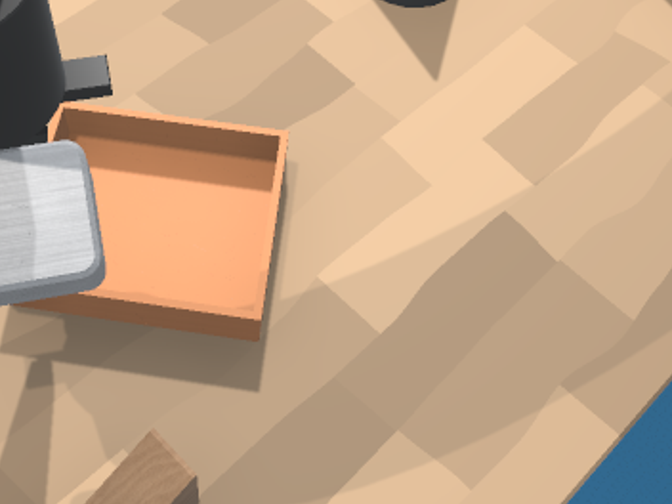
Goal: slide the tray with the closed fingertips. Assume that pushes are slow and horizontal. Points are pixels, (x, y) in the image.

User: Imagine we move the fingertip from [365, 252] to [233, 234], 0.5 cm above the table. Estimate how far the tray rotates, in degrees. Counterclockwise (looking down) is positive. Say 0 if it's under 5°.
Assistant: 0
